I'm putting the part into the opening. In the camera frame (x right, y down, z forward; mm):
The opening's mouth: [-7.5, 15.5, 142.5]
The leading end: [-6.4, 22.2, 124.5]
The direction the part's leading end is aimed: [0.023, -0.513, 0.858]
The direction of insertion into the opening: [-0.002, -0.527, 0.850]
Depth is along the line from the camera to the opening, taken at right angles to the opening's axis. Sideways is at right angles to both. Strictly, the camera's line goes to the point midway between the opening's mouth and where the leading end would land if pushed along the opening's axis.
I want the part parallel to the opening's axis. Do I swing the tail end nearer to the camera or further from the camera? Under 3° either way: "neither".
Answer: neither

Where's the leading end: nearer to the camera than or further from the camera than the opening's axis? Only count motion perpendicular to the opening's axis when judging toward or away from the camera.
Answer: Nearer

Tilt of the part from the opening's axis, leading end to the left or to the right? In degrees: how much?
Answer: 1° right

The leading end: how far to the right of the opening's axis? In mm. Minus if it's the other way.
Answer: 0.8
